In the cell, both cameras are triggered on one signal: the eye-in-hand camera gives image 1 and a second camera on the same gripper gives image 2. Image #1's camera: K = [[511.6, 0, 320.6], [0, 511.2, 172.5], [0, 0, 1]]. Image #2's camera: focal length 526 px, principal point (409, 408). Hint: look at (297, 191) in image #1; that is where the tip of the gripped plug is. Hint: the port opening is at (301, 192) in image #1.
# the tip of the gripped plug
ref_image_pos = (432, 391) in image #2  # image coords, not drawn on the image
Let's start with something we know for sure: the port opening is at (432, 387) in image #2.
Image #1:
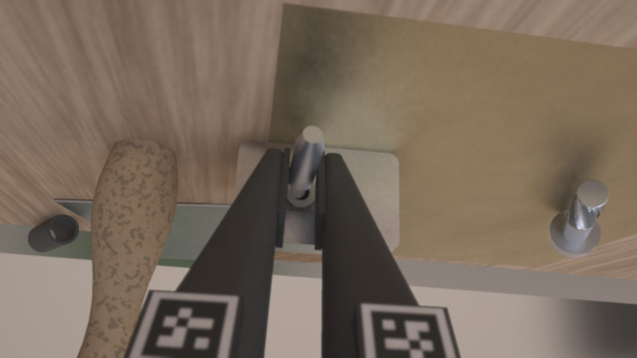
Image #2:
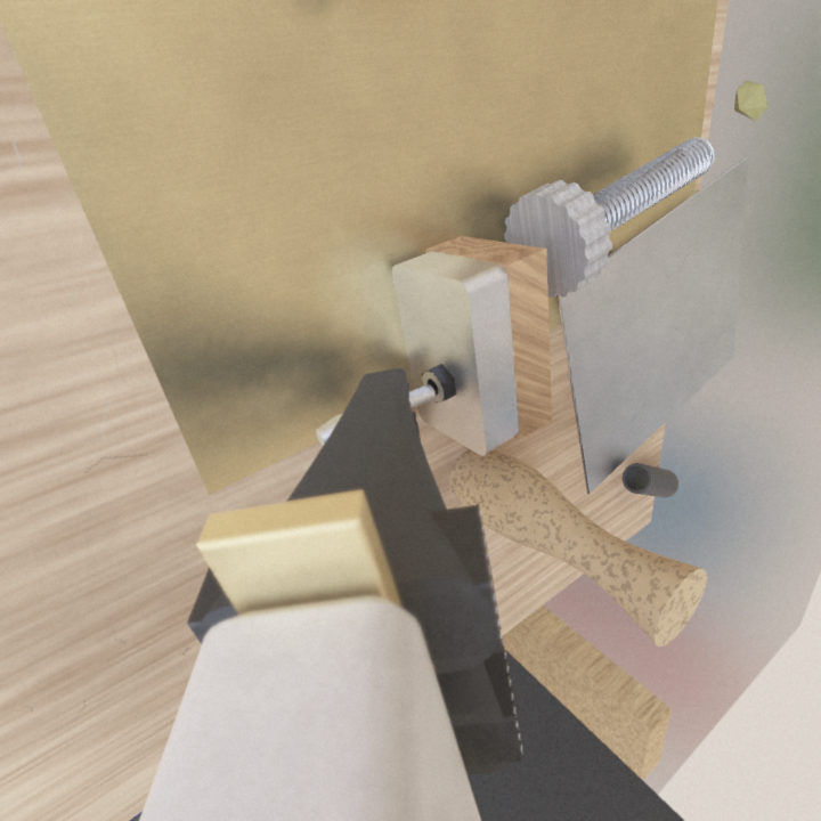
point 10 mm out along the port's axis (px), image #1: (303, 183)
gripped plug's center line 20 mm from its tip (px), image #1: (303, 167)
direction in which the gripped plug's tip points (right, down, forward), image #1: [-0.15, 0.44, 0.89]
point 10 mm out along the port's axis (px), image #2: (409, 399)
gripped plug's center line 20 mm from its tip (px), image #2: (380, 412)
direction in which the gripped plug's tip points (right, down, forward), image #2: [0.85, -0.36, 0.37]
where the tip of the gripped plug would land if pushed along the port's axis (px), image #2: (433, 390)
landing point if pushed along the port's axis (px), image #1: (297, 192)
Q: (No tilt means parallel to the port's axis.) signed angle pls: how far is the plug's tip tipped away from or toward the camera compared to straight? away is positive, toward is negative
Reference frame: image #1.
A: -6°
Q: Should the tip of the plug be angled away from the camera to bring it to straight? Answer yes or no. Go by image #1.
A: yes
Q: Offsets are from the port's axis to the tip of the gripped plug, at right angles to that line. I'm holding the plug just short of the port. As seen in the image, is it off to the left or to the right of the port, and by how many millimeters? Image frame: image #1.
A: To the left, 1.4 mm
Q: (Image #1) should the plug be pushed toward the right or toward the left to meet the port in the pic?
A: toward the right
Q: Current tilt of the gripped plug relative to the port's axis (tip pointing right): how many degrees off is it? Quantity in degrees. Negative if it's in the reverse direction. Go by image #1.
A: -1
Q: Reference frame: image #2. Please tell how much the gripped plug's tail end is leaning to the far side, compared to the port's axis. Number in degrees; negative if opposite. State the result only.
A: 4
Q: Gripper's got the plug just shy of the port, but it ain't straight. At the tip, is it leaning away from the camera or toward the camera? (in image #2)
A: Toward
